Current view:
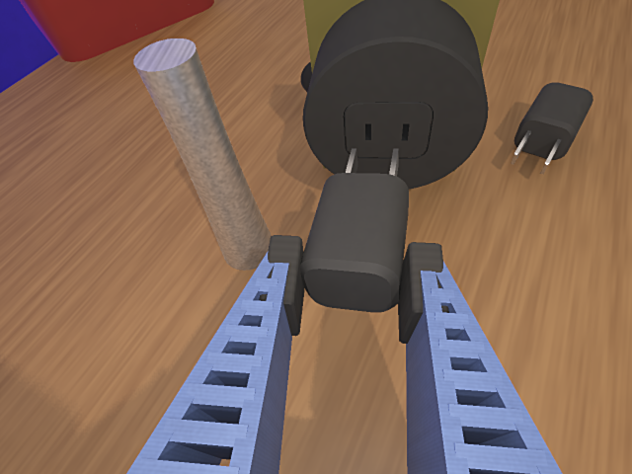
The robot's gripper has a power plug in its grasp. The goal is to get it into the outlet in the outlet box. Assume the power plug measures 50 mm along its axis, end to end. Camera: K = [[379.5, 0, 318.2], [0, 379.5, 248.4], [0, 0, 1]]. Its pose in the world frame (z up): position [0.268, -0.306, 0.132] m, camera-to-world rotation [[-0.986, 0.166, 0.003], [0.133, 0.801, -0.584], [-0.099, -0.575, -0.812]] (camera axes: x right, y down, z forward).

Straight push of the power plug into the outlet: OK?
No. Swing the power plug's rear end 4° right and 3° away from the camera, pivoting on its tip. Roll it 4° clockwise, as seen from its rear end. Shift the power plug 3 mm right and 5 mm away from the camera. Then slide it straight in.
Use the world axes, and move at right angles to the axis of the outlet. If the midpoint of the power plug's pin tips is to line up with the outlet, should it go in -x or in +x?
-x
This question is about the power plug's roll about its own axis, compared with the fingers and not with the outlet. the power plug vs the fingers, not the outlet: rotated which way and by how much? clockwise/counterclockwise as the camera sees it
counterclockwise, 8°
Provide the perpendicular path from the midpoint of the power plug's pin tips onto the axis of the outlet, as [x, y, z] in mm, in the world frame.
[-3.0, 0.8, -5.3]
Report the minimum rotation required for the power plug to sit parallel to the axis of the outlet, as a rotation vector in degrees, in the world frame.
[-3, 1, 4]
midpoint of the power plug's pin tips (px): (375, 156)
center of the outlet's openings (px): (386, 132)
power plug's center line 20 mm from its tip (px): (366, 201)
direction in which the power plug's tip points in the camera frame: [0.22, -0.78, 0.59]
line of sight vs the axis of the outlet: 38°
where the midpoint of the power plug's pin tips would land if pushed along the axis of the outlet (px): (378, 119)
